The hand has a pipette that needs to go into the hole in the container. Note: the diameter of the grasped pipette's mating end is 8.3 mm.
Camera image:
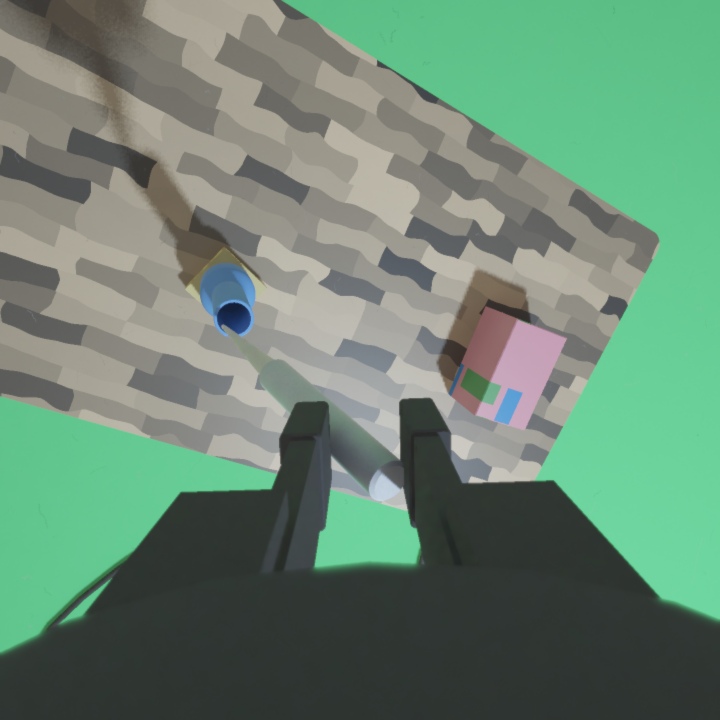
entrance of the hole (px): [234, 318]
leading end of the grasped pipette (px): [223, 326]
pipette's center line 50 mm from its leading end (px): [273, 373]
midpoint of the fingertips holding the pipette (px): [365, 440]
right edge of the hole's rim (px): [251, 317]
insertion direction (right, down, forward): [-0.26, -0.29, 0.92]
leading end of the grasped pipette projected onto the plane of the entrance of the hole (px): [222, 324]
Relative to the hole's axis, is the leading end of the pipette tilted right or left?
left
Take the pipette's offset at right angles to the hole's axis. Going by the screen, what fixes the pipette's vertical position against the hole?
Bring it higher
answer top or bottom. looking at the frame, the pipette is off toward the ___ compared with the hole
bottom
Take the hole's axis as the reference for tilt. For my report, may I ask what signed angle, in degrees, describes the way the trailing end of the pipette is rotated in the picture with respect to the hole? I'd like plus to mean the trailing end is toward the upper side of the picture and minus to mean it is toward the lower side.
-8°
